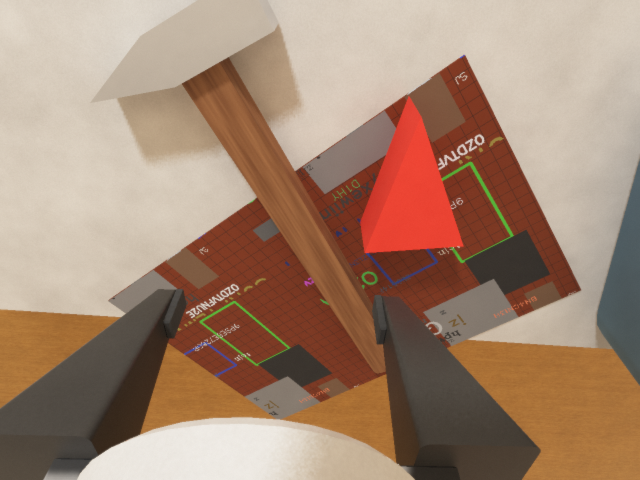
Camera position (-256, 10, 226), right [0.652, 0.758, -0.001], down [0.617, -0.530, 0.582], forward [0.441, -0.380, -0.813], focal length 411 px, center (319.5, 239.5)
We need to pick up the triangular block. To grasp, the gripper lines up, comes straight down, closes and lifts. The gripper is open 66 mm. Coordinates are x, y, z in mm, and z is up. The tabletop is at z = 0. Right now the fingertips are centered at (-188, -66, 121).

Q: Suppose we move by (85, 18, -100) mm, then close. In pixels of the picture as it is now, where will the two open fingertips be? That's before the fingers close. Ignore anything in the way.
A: (354, 247) and (459, 251)

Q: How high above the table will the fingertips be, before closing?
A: 21 mm

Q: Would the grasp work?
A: No
